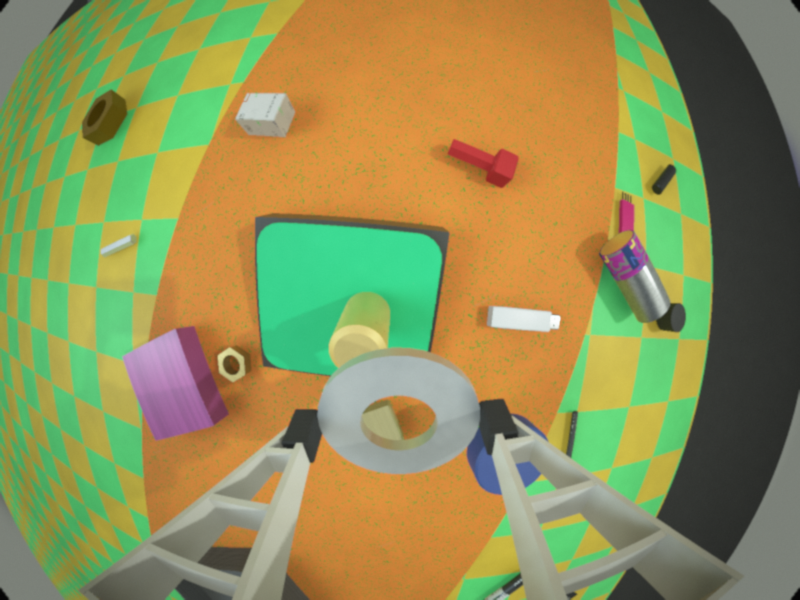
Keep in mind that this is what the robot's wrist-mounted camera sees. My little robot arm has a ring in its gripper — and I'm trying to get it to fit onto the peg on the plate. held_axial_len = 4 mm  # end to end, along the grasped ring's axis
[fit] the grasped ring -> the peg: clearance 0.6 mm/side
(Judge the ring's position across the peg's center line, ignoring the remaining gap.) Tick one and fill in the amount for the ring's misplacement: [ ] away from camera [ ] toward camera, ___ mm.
Away from camera, 6 mm
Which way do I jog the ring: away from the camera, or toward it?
toward
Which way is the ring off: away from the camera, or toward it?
away
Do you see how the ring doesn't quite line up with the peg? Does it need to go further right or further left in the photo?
It needs to go further left.
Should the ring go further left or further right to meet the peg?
left
